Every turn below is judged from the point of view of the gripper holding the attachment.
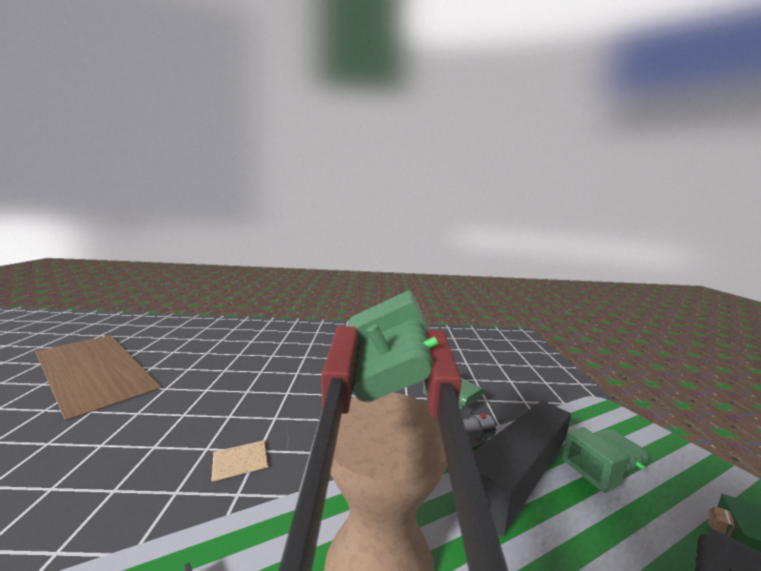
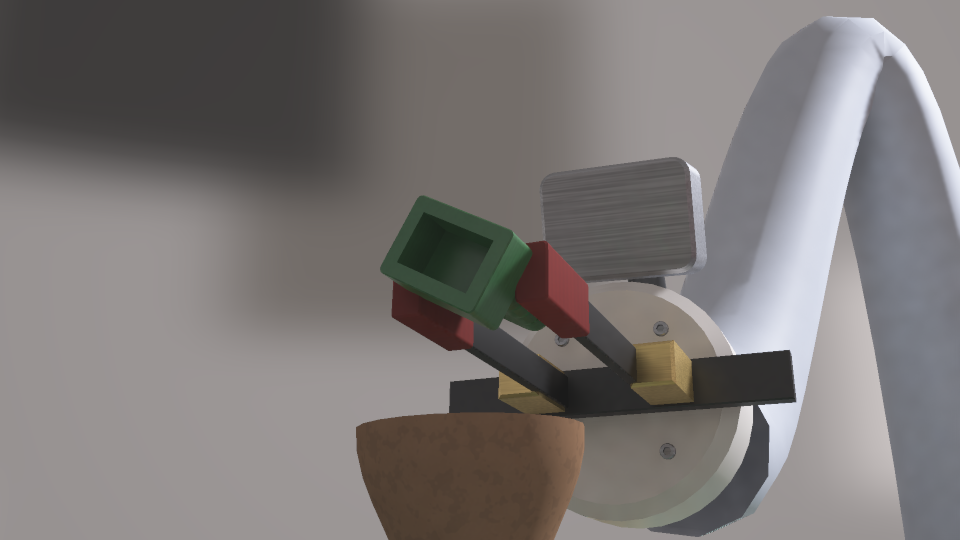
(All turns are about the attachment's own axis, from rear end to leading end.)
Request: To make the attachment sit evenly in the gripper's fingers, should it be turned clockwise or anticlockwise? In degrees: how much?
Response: clockwise, 29°
